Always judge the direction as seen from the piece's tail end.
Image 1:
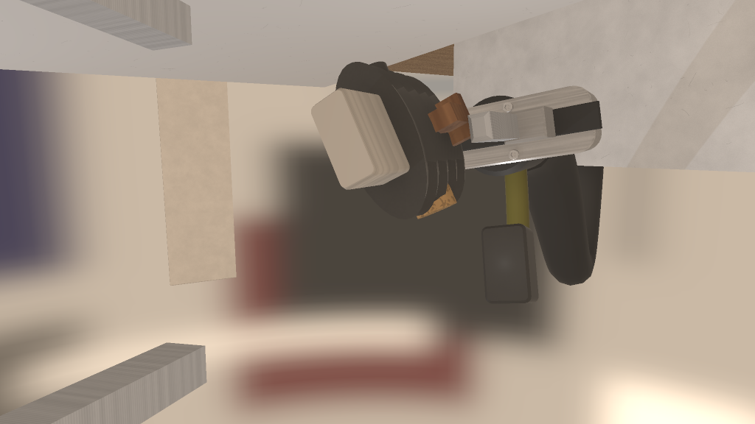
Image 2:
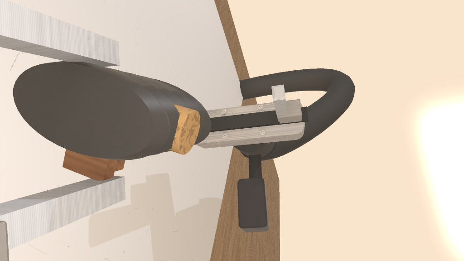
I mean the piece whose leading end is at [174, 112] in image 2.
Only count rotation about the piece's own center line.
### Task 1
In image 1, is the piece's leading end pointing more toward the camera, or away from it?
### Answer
toward

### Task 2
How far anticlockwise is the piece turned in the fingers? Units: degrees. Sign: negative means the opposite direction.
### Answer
-17
